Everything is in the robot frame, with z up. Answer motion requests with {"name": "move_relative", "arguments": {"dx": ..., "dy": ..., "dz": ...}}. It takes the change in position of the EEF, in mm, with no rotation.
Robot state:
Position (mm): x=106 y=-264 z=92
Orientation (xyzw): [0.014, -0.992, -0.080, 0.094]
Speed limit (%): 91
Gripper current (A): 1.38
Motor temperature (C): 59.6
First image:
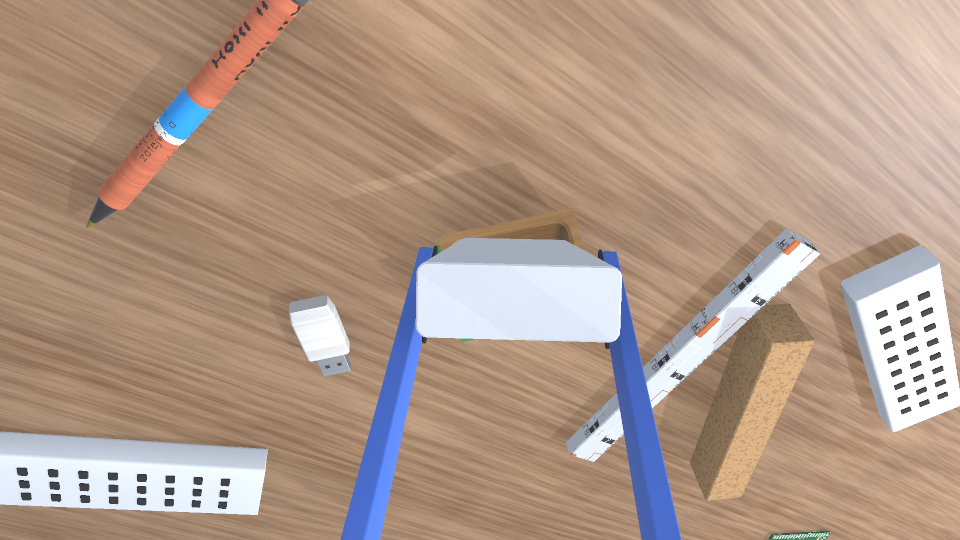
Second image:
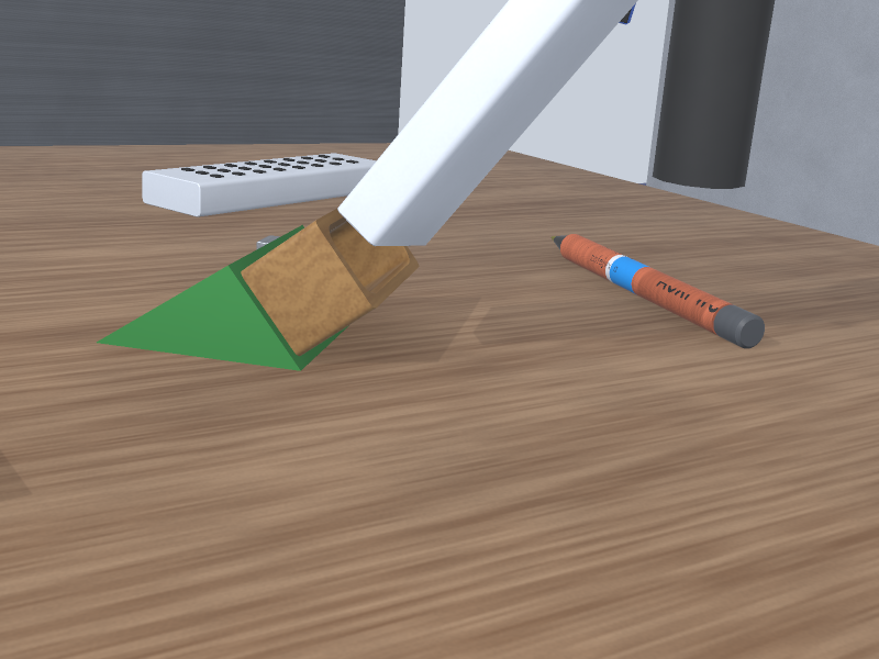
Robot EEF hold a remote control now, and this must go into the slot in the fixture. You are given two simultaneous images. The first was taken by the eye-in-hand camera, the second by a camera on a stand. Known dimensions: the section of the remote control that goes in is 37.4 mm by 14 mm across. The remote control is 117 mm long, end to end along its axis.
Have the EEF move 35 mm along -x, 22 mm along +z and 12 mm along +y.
{"name": "move_relative", "arguments": {"dx": -35, "dy": 12, "dz": 22}}
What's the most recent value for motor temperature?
59.6 C
